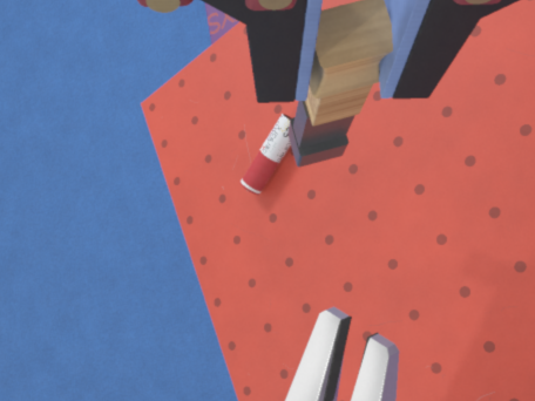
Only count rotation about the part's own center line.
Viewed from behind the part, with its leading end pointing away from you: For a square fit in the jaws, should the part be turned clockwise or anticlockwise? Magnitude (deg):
clockwise, 13.4°

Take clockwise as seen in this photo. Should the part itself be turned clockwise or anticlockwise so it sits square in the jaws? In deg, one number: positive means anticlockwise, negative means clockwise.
-13.4

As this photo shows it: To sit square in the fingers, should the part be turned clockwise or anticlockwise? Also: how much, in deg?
clockwise, 13.4°
